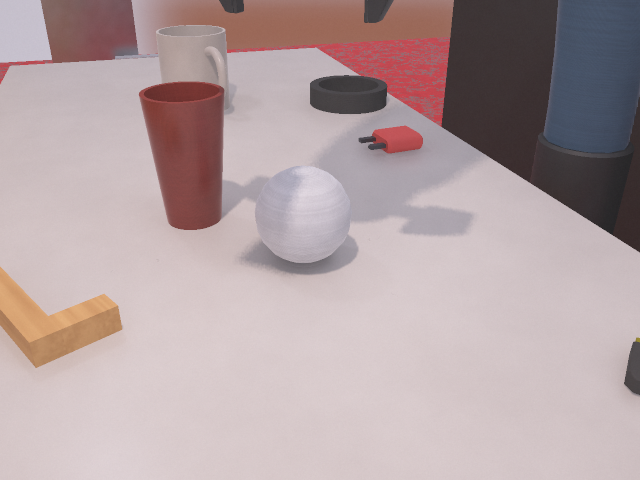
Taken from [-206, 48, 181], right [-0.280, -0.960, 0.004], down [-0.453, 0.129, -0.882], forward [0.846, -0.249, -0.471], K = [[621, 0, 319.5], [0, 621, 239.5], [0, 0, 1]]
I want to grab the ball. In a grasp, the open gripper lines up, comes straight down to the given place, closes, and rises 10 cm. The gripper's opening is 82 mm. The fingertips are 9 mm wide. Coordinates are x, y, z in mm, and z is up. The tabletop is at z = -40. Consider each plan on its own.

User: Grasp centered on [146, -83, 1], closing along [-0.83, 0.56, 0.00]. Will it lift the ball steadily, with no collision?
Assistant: No

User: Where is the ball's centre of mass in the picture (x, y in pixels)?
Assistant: [303, 214]

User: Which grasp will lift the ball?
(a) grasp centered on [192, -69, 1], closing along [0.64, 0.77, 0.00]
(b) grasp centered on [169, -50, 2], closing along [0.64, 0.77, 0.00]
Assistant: (b)

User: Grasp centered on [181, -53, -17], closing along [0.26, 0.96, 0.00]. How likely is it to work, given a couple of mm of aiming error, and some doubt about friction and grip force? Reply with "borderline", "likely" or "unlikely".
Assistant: likely
